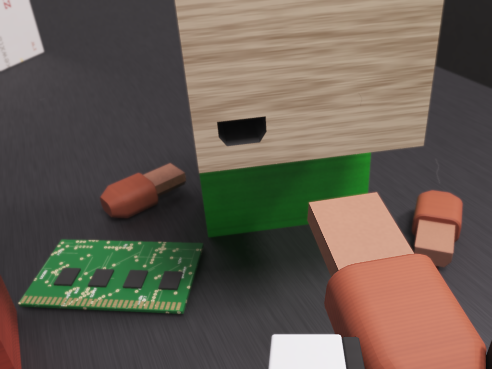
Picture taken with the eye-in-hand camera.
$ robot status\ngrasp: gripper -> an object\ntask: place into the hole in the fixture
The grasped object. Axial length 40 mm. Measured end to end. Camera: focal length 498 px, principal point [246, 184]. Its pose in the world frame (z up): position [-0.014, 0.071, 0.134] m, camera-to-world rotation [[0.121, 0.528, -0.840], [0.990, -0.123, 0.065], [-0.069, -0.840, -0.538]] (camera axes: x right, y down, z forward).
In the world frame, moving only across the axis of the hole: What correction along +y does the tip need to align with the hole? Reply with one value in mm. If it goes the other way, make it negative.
-13.8
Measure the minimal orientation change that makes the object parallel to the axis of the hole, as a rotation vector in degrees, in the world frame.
[0, -8, -4]
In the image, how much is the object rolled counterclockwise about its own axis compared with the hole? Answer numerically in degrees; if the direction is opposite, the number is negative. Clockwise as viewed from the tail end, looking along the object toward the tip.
-2
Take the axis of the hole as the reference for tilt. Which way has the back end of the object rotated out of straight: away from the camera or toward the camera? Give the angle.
Away from the camera, 9°
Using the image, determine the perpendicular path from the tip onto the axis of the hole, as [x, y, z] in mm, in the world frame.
[0.0, -13.8, -5.4]
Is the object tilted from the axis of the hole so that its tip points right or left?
left
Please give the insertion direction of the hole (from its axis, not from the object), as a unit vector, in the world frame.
[-1.00, 0.00, 0.00]
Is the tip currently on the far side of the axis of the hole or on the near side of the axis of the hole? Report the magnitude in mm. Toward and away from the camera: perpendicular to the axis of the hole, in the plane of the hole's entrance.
1.5 mm to the near side
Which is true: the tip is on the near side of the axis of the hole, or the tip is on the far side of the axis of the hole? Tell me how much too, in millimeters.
1.5 mm to the near side
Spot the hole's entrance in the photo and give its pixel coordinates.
[242, 131]
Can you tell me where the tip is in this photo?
[340, 211]
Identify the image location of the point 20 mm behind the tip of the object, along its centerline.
[382, 294]
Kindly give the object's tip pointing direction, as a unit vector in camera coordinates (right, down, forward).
[-0.20, -0.64, 0.75]
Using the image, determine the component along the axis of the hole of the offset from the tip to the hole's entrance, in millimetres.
49.6
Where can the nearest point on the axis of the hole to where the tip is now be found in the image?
[271, 242]
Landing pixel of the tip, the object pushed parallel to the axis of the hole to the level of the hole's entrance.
[290, 108]
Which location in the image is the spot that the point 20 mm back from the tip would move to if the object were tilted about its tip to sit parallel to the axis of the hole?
[375, 283]
